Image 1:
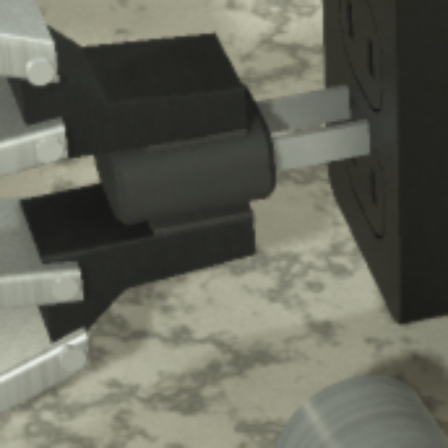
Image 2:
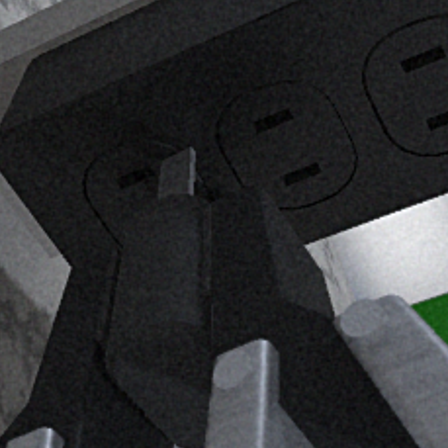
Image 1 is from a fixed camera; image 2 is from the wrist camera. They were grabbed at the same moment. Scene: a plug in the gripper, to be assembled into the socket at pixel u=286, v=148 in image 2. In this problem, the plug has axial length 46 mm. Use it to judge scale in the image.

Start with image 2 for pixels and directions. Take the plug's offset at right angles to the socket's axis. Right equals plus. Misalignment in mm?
-16.5 mm

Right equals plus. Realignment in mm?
16.5 mm

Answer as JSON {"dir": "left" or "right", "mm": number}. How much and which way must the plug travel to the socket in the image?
{"dir": "right", "mm": 16.5}

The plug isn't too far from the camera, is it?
Yes, it is.

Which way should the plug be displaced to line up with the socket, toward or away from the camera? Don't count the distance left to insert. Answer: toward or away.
toward

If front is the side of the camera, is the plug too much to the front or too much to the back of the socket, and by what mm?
Too much to the back, 6.2 mm.

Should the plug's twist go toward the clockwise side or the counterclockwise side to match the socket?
clockwise

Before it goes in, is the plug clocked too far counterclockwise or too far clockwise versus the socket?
counterclockwise

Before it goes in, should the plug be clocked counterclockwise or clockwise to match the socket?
clockwise
